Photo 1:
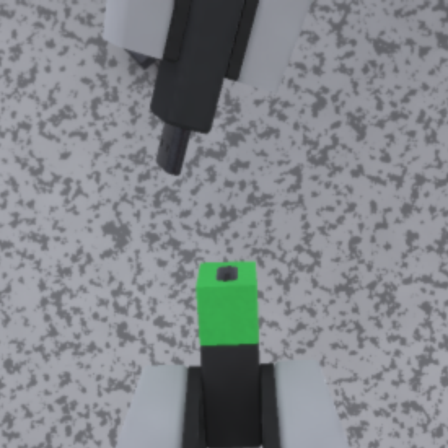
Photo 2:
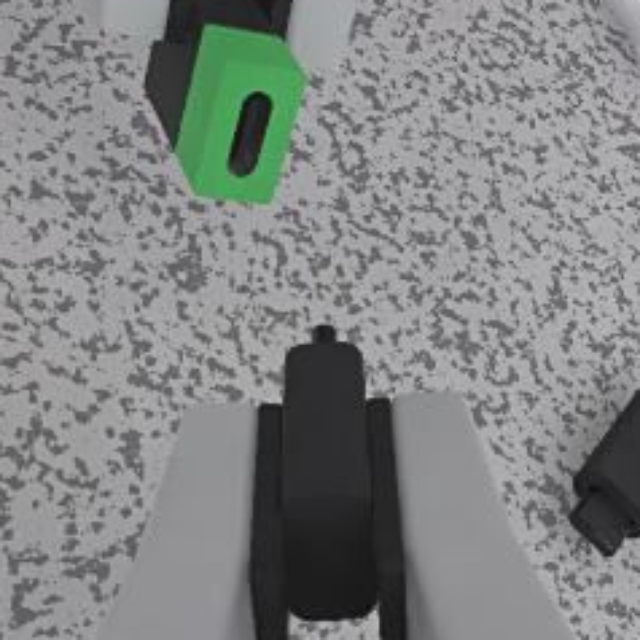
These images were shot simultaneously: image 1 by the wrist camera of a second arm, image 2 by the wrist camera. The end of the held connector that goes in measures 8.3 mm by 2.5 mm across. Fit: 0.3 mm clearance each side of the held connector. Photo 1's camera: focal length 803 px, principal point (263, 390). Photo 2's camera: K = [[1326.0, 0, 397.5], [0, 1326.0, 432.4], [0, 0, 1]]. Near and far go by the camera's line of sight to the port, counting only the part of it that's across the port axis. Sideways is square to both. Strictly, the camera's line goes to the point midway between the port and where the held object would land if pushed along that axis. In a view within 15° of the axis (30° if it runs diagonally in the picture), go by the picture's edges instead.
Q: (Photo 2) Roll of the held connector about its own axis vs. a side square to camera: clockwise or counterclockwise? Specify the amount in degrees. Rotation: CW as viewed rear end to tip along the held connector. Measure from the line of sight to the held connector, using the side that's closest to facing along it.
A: Counterclockwise, 2 degrees
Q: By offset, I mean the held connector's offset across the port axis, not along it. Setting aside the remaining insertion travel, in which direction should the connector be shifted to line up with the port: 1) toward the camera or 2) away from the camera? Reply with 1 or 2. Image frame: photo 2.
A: 1
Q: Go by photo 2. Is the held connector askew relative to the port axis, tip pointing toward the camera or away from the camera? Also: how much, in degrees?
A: Away, 13 degrees
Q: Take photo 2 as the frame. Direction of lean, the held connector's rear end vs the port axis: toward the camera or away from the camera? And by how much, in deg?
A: Toward, 13 degrees
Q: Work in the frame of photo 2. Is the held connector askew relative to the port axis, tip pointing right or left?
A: Right
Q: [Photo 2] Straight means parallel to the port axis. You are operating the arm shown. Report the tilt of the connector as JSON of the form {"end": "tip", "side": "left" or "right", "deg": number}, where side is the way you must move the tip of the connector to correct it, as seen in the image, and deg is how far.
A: {"end": "tip", "side": "left", "deg": 13}
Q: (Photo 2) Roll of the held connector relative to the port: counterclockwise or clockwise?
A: Counterclockwise
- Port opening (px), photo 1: (227, 273)
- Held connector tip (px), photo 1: (167, 169)
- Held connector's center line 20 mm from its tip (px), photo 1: (200, 30)
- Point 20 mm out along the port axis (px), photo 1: (219, 121)
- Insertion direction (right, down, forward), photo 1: [0.03, 0.92, 0.38]
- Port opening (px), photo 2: (249, 135)
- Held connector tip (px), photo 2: (326, 360)
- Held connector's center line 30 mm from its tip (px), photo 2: (329, 556)
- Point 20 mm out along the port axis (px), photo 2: (312, 244)
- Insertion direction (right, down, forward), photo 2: [-0.34, -0.61, 0.71]
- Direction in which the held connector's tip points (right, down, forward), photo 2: [-0.05, -0.55, 0.83]
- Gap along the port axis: 12.3 mm
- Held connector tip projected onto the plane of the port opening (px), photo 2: (289, 291)
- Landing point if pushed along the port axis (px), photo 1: (173, 249)
